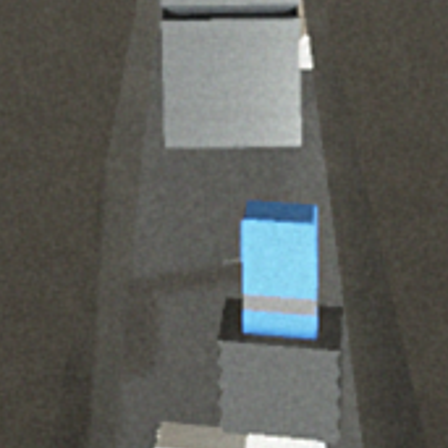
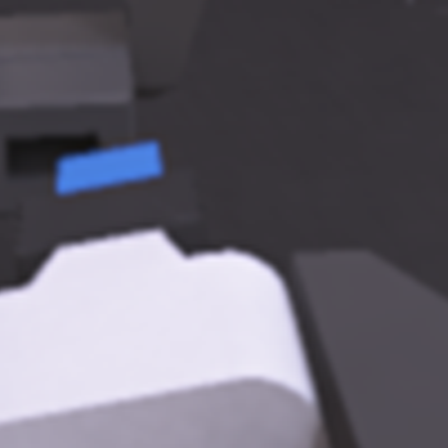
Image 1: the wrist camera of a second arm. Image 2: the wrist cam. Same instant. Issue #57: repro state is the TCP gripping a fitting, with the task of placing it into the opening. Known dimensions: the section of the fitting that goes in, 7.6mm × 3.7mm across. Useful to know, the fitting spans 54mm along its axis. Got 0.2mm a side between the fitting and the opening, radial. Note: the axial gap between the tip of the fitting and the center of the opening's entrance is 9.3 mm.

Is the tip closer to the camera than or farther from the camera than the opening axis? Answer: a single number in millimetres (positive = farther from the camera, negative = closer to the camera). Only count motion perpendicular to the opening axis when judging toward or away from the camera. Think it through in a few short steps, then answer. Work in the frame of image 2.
Image 2: tip at (112, 173), opening at (52, 158)
Image 1: tip at (280, 212), opening at (232, 123)
Let g be the gap along the axis, d the offset away from image 2's camera, and s the offset to the right in image 2
s ≈ 4.8 mm
In image 2 it looks 0.9 mm out along the axis: 0.29 g + 0.95 d - 0.05 s = 0.9
In image 1 it looks 8.8 mm out along the axis: 0.87 g - 0.49 d - 0.03 s = 8.8
Solving: g = 9.3 mm, d = -1.7 mm
So: -1.7
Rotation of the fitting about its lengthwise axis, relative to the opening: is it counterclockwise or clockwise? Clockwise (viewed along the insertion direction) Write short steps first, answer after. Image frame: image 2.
Across its tip, its midline runs from (64, 182) to (159, 164)
Matched to the opening, that would run from (63, 175) to (160, 170)
So it's rolled about 8° counterclockwise
So: Counterclockwise
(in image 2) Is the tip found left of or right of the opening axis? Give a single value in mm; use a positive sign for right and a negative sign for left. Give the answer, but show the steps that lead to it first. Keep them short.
Tip at (112, 173), opening at (52, 158)
Gap along the axis ≈ 9.3 mm
Pushed straight in, it lands at (110, 139)
Its miss has a component of 57.9 px right
Scale that way ≈ 11.97 px/mm
Offset = 57.9 / 11.97 = 4.8 mm
So: +4.8
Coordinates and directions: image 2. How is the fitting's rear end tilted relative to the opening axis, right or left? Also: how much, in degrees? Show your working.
Tip at (112, 173)
30 mm back along its center line: (118, 317)
If it were straight, that would be at (118, 317)
The difference has a component of 0.0 px right
At about 15.81 px/mm, that's 0.0 / 15.81 = 0.0 mm
Its rear end leans asin(0.0 / 30) = 0° that way
So: 0°
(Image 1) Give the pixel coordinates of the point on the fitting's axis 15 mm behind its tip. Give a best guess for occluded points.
(281, 341)
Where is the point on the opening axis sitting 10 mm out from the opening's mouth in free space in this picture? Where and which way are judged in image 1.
(233, 211)
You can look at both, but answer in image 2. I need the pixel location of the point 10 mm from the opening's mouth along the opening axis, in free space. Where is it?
(50, 196)
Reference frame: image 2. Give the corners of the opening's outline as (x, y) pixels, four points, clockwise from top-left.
(3, 137), (99, 132), (101, 179), (5, 184)
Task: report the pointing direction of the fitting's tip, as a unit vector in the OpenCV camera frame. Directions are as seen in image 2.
[-0.03, -0.17, 0.99]
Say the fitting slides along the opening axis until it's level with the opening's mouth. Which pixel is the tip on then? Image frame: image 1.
(279, 130)
